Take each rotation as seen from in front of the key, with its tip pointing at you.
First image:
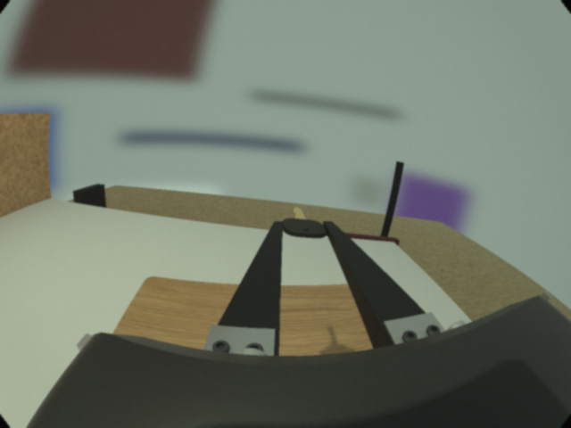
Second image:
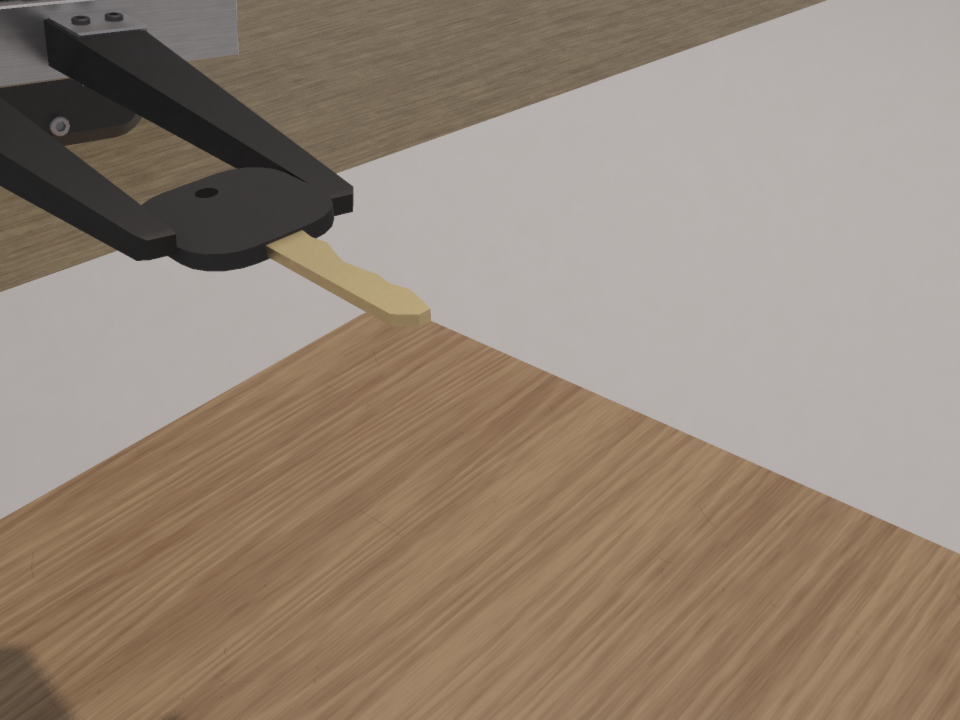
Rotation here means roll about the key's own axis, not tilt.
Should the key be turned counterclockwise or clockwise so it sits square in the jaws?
Clockwise

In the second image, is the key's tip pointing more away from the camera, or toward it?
Toward

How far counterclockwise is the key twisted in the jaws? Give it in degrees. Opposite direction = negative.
7
